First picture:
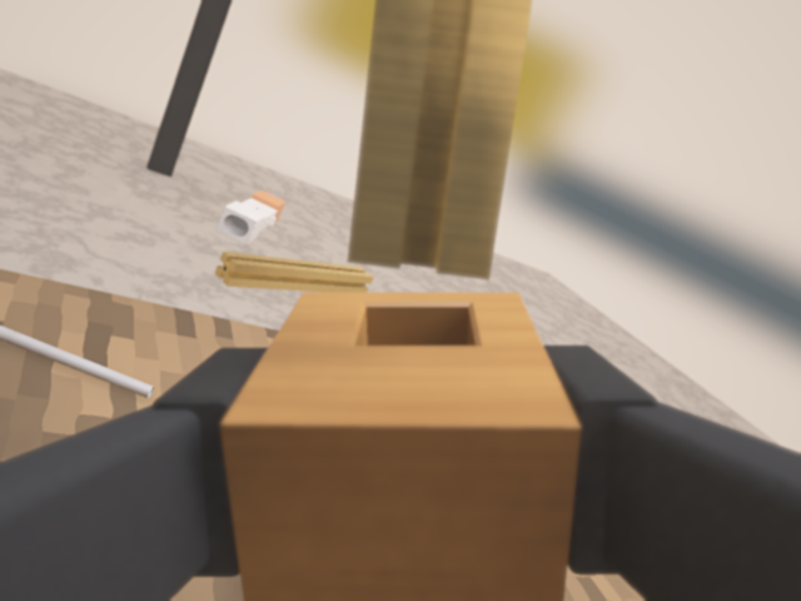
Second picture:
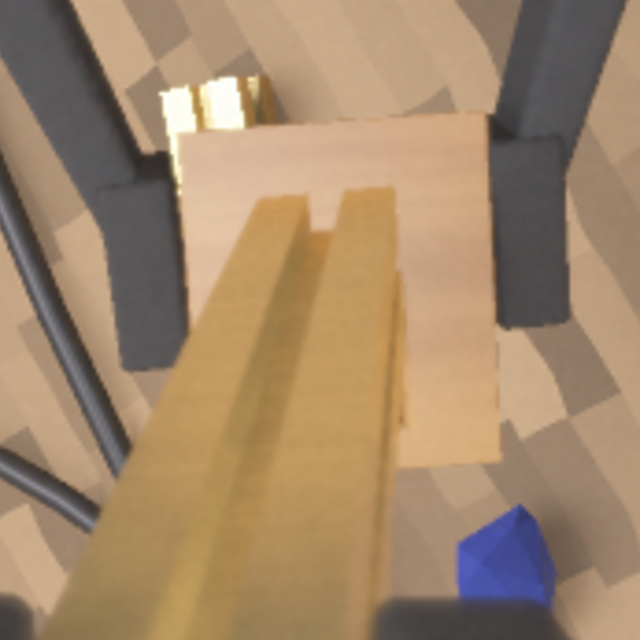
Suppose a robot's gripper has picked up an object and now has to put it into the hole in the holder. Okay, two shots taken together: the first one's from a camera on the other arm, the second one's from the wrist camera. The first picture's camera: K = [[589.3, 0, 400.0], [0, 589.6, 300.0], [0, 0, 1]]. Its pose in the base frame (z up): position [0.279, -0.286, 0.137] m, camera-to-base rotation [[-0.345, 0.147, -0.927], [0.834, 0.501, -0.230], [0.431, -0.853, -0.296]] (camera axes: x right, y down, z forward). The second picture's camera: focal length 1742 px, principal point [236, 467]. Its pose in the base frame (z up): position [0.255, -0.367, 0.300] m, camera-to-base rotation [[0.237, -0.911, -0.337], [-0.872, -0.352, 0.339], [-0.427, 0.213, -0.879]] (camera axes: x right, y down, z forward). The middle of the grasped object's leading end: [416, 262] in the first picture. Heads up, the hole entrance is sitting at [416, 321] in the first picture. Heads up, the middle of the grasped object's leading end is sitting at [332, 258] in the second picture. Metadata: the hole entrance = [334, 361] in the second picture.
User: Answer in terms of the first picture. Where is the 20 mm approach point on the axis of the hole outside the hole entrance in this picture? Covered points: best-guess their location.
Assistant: [414, 182]
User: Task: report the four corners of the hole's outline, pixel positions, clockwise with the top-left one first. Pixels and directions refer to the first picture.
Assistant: [365, 303], [468, 302], [476, 344], [353, 344]
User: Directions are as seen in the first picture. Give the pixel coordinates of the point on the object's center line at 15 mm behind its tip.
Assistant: [433, 130]
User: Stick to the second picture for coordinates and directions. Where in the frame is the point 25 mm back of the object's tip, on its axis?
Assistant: [318, 315]
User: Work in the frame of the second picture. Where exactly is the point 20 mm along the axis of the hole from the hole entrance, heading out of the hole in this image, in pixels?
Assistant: [348, 383]
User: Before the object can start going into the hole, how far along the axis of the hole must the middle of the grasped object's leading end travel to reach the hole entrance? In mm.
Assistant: 12.6 mm
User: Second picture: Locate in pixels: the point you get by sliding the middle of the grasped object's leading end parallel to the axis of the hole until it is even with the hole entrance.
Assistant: [324, 252]
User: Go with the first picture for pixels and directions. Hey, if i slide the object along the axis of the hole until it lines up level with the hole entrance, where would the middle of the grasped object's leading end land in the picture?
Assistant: [417, 360]
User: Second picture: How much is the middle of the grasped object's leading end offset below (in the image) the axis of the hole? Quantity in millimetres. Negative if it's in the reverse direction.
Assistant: -13.0
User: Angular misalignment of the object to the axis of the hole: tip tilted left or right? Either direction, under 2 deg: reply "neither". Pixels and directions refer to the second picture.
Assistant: Right
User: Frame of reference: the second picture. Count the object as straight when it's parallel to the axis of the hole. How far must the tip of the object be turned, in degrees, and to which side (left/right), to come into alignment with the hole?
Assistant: 7.0 degrees, left
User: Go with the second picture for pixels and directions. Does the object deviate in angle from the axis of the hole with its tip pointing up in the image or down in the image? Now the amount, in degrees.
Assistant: 9.4 deg up
